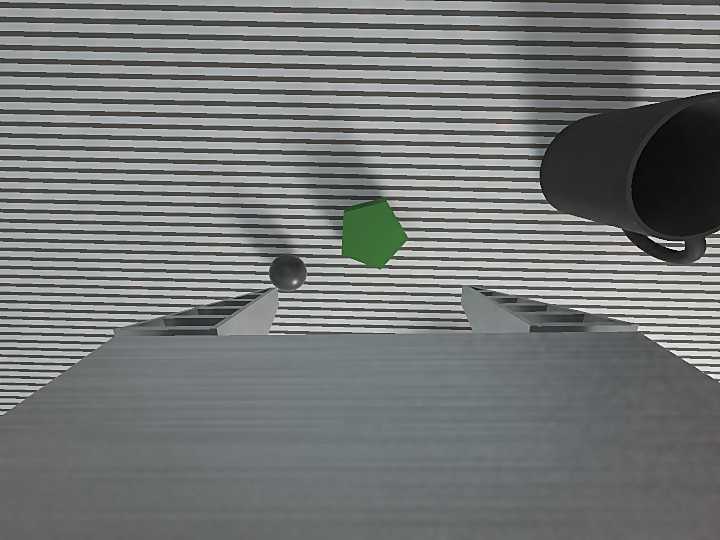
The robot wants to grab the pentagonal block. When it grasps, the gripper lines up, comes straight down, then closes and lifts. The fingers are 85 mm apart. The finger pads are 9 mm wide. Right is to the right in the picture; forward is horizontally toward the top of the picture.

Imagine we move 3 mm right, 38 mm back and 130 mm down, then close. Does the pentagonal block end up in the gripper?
No.
